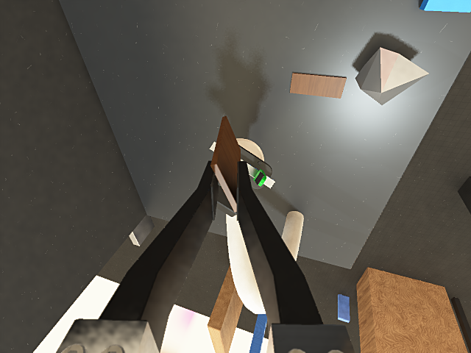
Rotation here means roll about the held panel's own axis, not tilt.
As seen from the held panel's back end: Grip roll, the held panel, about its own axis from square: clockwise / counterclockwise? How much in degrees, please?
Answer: Counterclockwise, 22 degrees
